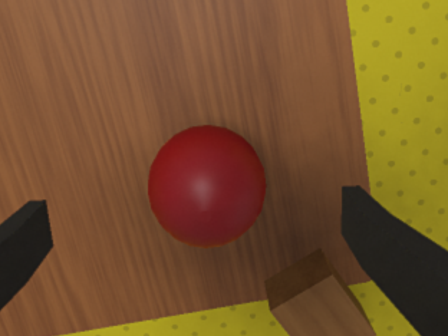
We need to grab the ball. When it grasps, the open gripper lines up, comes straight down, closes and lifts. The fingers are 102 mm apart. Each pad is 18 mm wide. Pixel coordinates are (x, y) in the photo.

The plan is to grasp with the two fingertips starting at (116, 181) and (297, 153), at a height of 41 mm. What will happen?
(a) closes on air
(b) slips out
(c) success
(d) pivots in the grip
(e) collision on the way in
c
